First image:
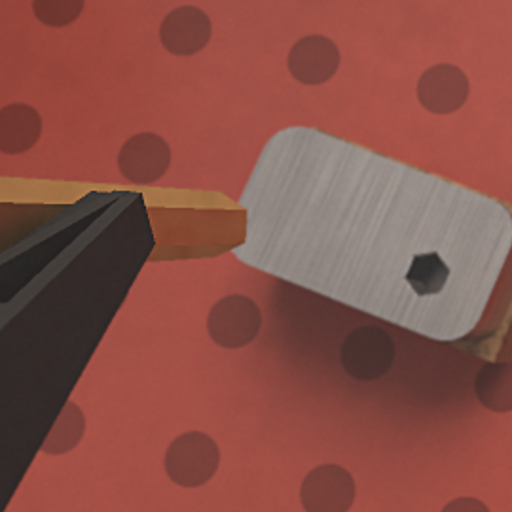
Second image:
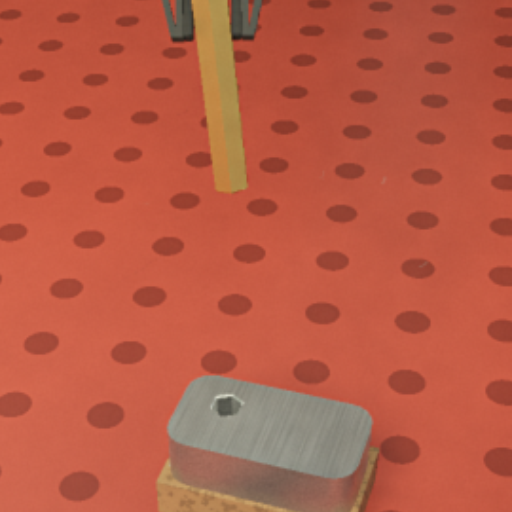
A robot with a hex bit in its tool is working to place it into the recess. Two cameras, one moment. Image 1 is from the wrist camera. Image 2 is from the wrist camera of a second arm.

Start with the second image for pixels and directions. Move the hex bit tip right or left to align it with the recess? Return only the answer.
Left
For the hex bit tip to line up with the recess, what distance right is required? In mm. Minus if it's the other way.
-2
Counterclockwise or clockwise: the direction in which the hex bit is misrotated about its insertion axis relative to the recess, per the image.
counterclockwise
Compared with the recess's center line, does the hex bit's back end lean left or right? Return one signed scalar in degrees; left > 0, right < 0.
6
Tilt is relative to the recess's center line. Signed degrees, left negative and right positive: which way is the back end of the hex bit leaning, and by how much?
-6°
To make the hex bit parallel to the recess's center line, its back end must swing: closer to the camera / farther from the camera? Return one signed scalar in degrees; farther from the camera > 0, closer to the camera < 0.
-8
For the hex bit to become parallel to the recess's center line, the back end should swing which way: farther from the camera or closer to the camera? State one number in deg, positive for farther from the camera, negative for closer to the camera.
-8
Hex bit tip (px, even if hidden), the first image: (218, 224)
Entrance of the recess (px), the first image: (426, 274)
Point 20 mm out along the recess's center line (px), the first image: (389, 264)
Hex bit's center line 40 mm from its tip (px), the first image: (35, 224)
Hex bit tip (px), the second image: (232, 187)
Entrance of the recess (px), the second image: (226, 405)
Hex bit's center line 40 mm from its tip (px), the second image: (212, 24)
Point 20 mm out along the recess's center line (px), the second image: (225, 354)
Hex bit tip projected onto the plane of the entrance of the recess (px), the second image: (234, 404)
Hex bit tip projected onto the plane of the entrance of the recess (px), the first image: (414, 275)
